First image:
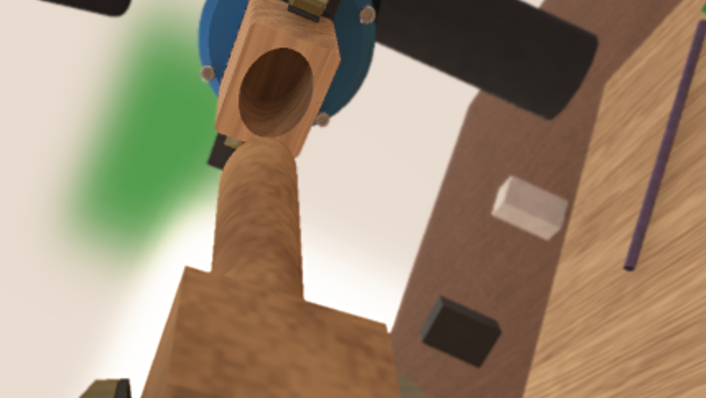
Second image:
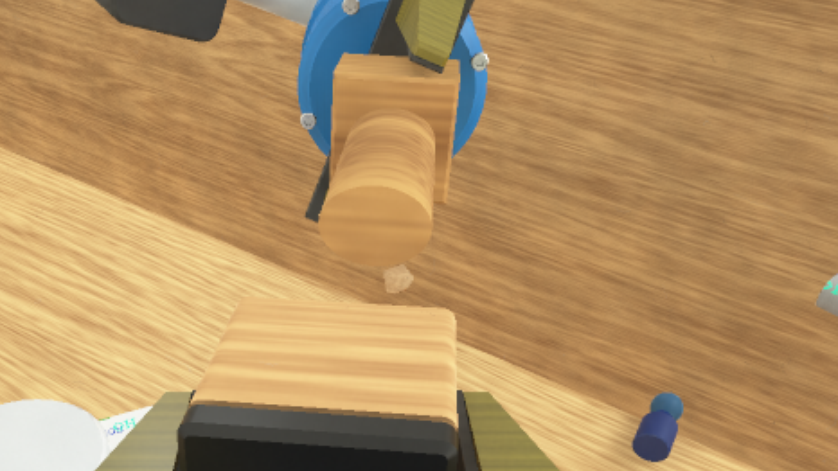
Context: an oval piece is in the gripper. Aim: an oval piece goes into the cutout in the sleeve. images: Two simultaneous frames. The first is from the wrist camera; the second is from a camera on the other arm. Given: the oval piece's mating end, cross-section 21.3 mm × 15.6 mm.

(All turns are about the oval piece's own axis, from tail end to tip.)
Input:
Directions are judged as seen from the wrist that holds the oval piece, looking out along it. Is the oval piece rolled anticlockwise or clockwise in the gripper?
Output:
clockwise

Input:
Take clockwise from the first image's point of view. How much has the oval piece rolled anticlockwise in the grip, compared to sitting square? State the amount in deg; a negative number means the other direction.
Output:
-19

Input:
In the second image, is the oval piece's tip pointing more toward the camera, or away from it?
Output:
toward

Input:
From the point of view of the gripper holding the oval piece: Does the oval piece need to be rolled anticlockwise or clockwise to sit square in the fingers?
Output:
anticlockwise
